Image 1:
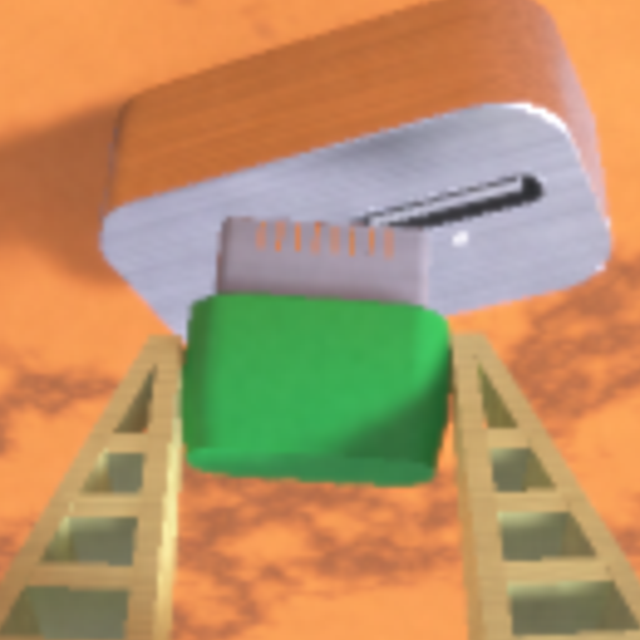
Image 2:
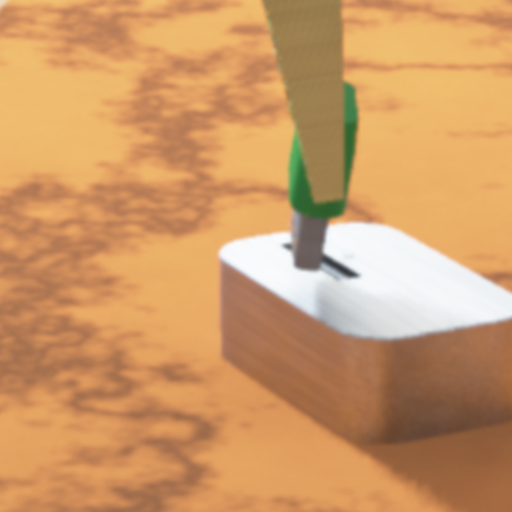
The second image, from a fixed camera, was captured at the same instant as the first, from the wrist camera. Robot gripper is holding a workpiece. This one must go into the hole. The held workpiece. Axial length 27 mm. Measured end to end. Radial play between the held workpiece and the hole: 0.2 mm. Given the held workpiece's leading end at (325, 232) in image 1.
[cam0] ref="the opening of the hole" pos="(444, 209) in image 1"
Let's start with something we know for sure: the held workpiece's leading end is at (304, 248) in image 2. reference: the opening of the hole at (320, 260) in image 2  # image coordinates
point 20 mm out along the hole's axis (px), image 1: (451, 354)
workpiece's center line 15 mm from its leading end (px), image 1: (317, 357)
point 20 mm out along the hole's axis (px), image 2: (320, 151)
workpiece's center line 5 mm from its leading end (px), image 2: (309, 221)
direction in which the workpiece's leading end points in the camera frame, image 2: [-0.19, 0.91, 0.36]
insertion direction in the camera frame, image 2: [-0.02, 0.93, 0.35]
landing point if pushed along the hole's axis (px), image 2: (304, 285)
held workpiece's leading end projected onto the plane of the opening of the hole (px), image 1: (326, 186)

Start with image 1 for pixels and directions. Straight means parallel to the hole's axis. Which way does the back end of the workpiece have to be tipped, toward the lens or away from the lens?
Toward the lens

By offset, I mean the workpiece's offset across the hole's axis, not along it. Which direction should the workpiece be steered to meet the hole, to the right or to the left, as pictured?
It should be steered to the right.

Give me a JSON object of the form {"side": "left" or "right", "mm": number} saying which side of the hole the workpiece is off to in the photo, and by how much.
{"side": "left", "mm": 13.5}

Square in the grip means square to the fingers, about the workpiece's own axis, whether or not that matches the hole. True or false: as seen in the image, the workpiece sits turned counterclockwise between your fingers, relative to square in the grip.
False

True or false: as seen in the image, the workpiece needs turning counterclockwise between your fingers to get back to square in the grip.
True

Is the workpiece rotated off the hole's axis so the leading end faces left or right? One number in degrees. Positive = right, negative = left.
3

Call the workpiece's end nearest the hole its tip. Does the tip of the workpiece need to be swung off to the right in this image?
No.

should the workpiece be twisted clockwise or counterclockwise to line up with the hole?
counterclockwise

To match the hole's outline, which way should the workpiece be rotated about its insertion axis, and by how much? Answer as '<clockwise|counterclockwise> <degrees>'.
counterclockwise 26

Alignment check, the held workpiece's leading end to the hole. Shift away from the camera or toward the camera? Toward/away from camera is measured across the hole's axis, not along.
away

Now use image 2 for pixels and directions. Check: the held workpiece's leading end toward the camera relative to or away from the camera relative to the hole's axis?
toward

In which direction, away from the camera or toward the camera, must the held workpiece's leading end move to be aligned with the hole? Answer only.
away

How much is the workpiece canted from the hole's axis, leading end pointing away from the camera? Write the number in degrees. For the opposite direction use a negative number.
1

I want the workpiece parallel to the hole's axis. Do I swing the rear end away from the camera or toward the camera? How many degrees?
1° away
